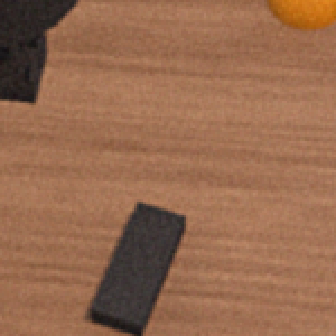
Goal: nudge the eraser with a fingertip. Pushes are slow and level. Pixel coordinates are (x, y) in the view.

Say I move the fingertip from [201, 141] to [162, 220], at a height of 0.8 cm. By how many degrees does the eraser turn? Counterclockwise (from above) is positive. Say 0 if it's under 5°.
0
